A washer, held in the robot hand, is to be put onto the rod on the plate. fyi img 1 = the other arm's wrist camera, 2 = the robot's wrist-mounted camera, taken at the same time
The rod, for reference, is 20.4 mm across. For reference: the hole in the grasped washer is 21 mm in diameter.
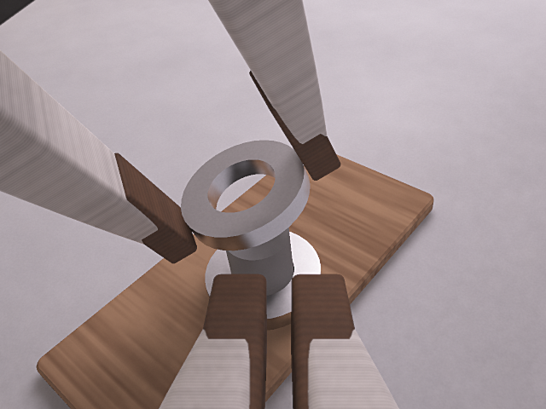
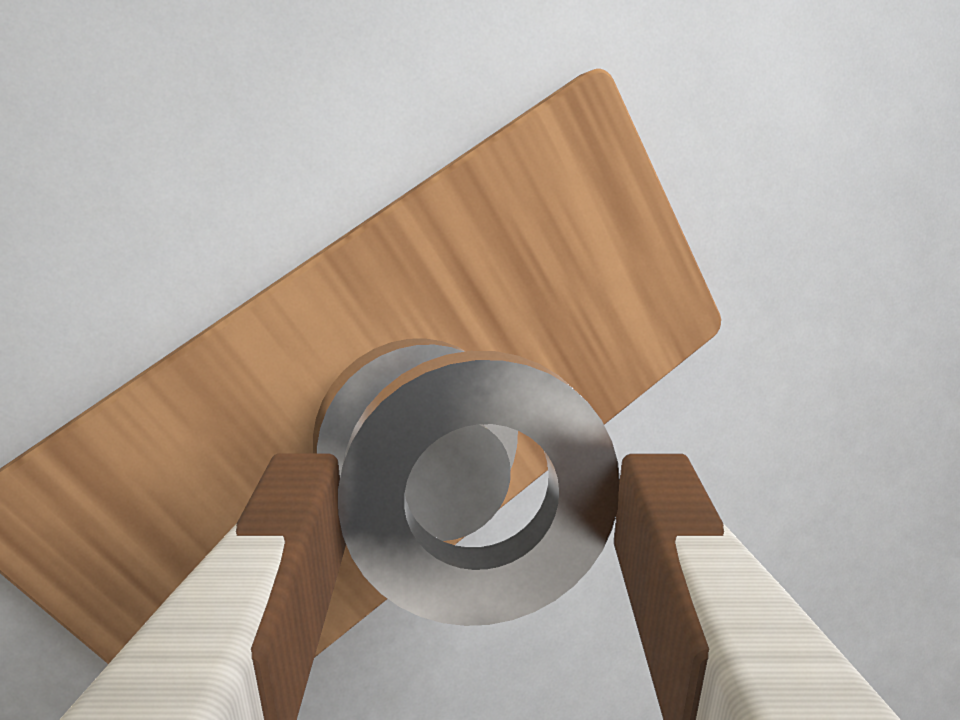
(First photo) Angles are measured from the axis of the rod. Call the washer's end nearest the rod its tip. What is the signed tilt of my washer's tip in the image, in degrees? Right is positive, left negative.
13.4°
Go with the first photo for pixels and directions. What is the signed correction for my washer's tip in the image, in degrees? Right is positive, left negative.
-13.4°
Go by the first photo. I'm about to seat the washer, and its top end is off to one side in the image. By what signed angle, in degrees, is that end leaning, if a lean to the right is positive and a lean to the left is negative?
-13.4°
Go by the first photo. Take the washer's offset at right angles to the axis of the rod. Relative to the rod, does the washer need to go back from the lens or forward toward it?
Forward toward the lens, 4.6 mm.
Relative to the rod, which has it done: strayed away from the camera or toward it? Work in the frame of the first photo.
away
